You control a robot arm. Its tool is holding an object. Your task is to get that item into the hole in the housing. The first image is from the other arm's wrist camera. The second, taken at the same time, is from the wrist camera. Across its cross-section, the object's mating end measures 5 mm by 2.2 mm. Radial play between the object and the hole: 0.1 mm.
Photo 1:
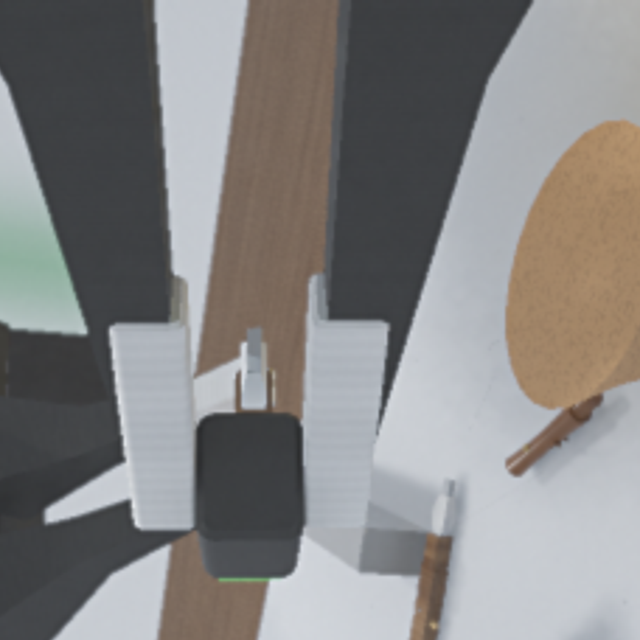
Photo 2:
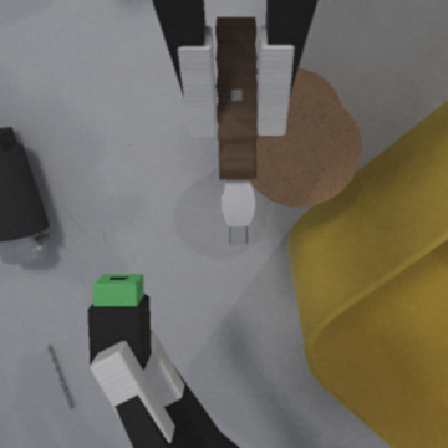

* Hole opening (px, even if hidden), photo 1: (250, 537)
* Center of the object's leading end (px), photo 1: (254, 342)
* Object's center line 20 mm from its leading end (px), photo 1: (253, 400)
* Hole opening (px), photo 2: (118, 278)
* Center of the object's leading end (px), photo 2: (238, 243)
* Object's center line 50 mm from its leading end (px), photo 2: (236, 50)
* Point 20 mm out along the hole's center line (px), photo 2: (115, 204)
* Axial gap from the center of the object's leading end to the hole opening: 9.0 mm
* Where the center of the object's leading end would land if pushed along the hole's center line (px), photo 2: (239, 276)
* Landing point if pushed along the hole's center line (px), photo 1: (254, 310)
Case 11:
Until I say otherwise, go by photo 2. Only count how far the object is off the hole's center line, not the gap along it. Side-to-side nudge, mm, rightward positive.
-31.9 mm
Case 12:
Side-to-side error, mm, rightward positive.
31.9 mm
